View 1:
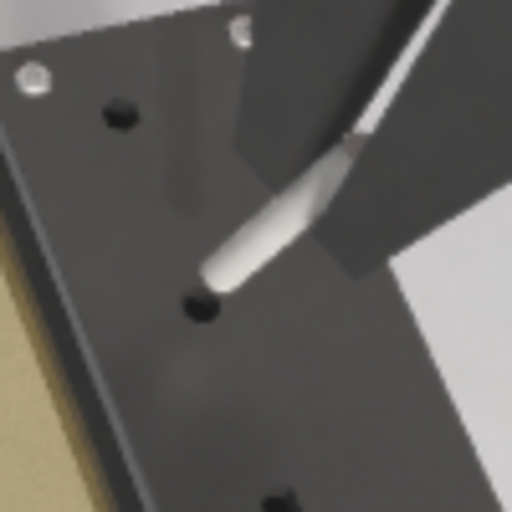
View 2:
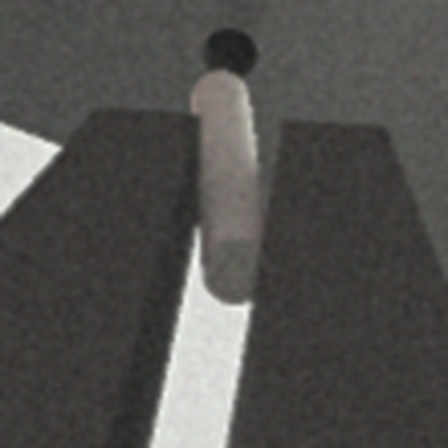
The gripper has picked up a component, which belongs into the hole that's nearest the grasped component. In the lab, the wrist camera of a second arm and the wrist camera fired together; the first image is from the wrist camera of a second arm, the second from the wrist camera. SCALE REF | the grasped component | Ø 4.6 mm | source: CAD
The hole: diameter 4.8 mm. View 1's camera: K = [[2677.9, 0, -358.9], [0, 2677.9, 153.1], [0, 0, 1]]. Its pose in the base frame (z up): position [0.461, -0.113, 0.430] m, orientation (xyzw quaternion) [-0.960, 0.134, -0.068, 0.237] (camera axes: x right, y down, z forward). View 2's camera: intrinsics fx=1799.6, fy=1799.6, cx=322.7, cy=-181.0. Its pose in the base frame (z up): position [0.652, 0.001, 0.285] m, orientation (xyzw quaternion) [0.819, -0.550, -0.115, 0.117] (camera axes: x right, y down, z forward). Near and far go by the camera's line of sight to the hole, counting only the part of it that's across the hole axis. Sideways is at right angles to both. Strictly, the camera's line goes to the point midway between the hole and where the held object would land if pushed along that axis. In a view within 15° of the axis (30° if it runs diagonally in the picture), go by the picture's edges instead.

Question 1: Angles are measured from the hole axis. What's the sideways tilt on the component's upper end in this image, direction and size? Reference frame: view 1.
Right, 10.7°
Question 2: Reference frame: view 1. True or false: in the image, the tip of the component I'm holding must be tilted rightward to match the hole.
True
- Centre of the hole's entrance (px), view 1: (200,304)
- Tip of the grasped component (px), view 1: (219,273)
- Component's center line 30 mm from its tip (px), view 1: (347,162)
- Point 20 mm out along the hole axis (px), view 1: (245,229)
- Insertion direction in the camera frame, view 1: [-0.07, 0.47, 0.88]
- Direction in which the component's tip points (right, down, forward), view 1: [-0.27, 0.43, 0.86]
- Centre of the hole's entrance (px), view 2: (230,54)
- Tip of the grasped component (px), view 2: (219,98)
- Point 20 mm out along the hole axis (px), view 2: (201,171)
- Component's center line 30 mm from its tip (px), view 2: (234,250)
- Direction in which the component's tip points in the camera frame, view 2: [-0.09, -0.18, 0.98]
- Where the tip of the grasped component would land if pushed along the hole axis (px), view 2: (230,53)
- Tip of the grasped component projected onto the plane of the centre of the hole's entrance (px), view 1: (201,304)
